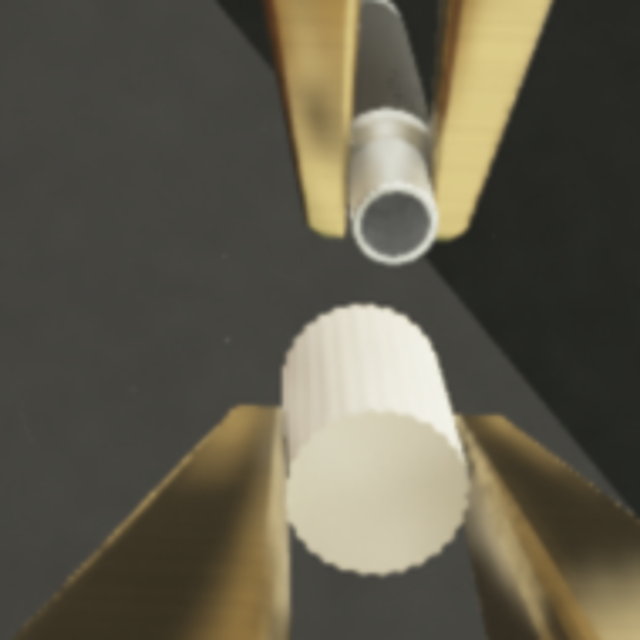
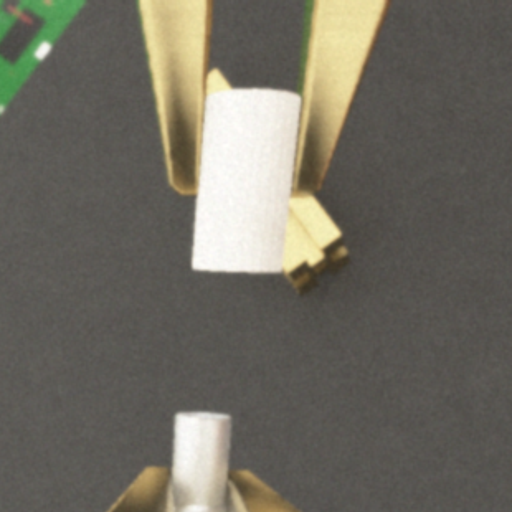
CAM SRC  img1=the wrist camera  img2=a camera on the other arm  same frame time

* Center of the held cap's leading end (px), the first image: (359, 378)
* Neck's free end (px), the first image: (395, 224)
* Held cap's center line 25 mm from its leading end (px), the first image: (373, 473)
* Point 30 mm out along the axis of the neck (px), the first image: (414, 329)
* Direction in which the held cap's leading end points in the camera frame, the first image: [0.05, -0.42, 0.90]
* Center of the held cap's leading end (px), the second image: (236, 269)
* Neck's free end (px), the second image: (203, 415)
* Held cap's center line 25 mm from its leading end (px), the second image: (249, 127)
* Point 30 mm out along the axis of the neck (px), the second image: (214, 254)
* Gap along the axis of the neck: 28.1 mm
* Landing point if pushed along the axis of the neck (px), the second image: (226, 412)
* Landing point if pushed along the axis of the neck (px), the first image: (349, 275)
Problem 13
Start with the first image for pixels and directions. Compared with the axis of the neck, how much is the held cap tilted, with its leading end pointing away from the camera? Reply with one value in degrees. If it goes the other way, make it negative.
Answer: 6
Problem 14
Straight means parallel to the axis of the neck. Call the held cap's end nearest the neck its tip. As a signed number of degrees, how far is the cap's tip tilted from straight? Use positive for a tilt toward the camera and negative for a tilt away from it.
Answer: -6°
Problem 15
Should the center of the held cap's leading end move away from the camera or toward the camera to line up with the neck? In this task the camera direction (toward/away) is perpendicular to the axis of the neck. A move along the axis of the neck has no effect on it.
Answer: Toward
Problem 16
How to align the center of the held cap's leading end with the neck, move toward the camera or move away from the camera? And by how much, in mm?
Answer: Toward, 5.9 mm
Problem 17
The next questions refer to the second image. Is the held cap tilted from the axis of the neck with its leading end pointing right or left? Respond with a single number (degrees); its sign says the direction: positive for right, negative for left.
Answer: -1
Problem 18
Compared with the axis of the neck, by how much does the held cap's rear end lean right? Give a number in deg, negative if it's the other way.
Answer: 1
